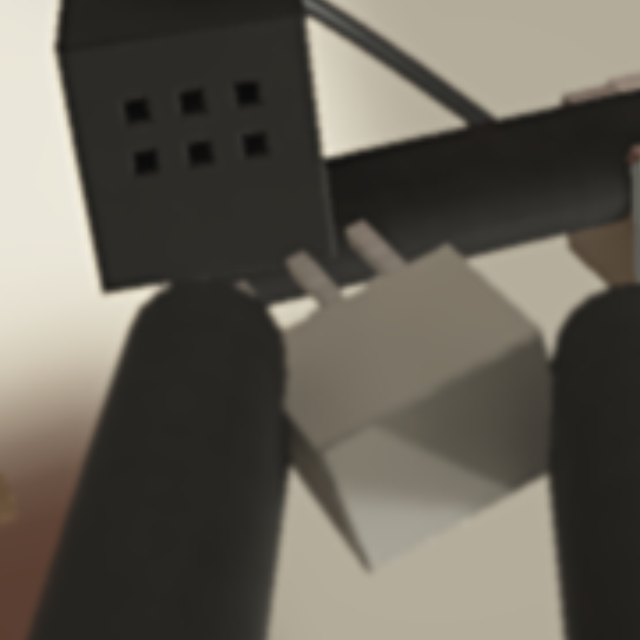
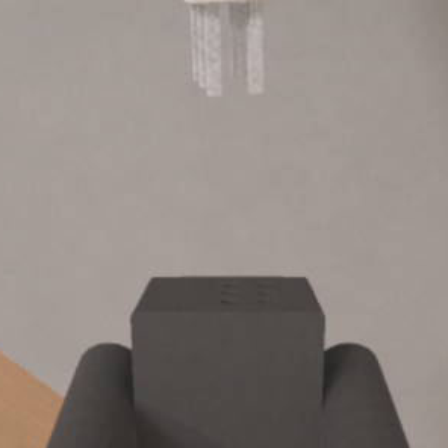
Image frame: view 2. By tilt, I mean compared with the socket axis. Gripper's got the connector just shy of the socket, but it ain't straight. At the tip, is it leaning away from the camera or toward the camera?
Away

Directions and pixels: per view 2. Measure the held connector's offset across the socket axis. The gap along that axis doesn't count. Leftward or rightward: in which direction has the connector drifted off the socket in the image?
Leftward

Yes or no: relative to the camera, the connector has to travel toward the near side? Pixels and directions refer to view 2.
No
